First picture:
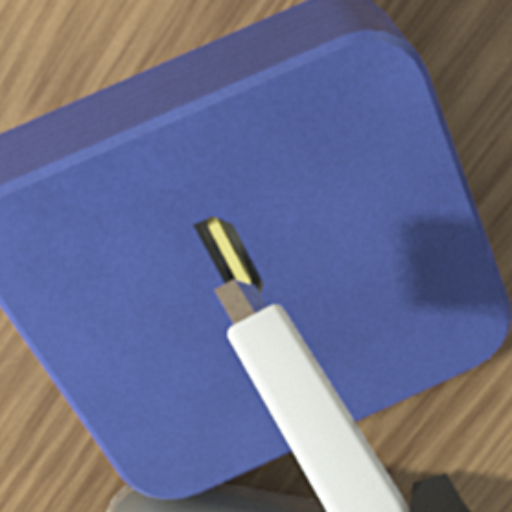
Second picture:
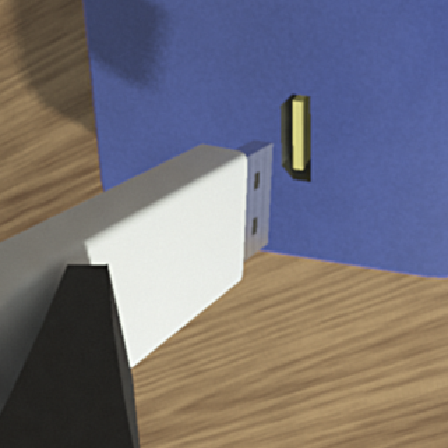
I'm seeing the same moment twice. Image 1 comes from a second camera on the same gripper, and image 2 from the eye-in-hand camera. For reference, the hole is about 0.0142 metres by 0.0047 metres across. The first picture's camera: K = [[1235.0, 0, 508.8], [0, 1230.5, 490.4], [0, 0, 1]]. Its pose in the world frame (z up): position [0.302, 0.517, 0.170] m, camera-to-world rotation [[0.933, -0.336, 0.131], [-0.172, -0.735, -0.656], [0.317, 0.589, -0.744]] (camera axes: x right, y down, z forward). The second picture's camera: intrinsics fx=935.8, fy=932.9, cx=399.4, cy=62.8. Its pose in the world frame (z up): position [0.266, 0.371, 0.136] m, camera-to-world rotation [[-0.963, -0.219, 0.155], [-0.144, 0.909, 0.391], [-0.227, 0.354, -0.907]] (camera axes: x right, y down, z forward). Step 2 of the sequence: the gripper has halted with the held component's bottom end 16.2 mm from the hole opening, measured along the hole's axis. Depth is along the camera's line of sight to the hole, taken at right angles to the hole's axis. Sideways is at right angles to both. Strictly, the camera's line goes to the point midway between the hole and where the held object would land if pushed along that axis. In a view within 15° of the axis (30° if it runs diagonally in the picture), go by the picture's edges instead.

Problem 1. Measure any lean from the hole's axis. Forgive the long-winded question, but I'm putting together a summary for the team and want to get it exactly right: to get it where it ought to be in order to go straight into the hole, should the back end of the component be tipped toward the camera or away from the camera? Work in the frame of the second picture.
Away
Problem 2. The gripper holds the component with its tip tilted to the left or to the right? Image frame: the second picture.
The tip is tilted to the right.
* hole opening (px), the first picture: [232, 261]
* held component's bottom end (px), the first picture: [252, 320]
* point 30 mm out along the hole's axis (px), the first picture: [271, 378]
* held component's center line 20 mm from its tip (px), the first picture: [311, 418]
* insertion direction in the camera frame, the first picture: [-0.32, -0.59, 0.74]
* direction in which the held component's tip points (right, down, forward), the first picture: [-0.46, -0.65, 0.61]
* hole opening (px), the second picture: [295, 138]
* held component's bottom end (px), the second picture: [255, 190]
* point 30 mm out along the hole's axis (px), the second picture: [213, 245]
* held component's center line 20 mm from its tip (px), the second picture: [172, 243]
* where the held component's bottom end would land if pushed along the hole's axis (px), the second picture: [295, 138]
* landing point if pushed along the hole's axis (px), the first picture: [232, 261]
